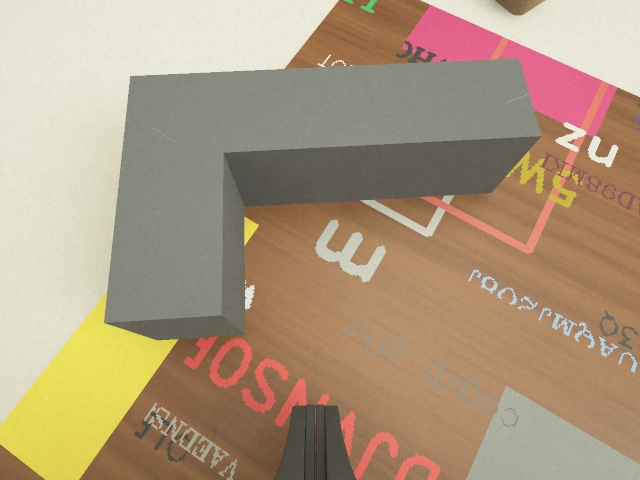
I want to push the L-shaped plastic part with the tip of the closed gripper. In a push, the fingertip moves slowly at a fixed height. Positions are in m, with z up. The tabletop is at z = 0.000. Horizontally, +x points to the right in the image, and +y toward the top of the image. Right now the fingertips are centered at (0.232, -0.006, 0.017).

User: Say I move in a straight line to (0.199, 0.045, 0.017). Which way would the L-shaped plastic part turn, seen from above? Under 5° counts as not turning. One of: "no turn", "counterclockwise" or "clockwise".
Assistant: clockwise

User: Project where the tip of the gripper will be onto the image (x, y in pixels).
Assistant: (203, 227)

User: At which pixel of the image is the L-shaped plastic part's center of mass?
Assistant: (293, 169)

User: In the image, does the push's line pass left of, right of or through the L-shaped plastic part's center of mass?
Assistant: Left of it

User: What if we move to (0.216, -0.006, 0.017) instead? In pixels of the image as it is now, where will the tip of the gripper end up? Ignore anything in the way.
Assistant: (250, 414)
